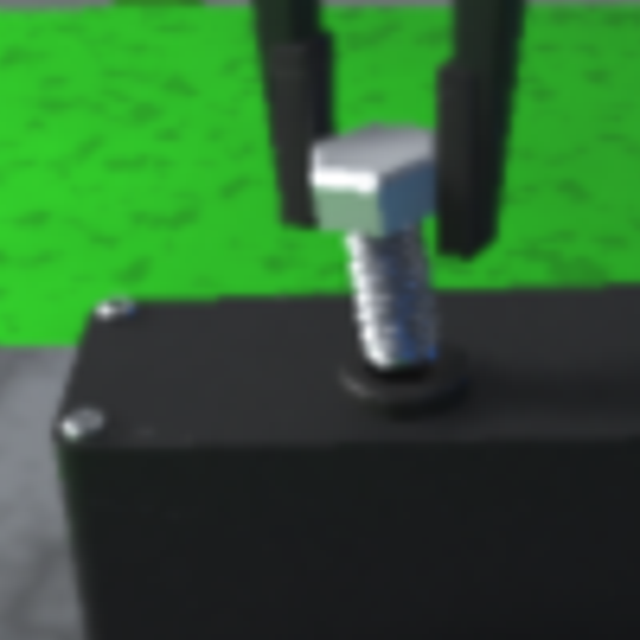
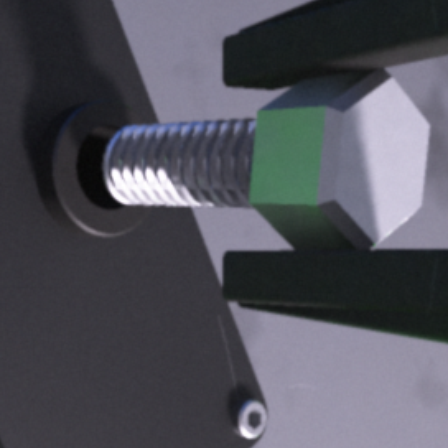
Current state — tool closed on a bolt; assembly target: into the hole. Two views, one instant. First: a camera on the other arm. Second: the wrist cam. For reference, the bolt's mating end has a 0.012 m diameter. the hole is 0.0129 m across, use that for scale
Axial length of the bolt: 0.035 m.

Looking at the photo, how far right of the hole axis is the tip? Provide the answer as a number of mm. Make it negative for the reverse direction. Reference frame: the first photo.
-0.1
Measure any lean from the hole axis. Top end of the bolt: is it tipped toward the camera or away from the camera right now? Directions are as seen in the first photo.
toward
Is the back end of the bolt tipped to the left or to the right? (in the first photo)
left
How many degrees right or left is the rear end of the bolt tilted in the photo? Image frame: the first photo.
6° left.
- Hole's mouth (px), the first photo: (405, 364)
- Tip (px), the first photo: (404, 346)
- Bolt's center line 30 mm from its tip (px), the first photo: (377, 178)
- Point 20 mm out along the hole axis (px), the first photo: (401, 253)
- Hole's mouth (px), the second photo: (110, 167)
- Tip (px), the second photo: (129, 164)
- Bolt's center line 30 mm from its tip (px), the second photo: (339, 161)
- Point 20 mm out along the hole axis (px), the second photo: (223, 153)
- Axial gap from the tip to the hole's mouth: 3.6 mm
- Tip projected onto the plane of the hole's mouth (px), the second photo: (111, 167)
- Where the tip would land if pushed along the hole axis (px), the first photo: (404, 365)
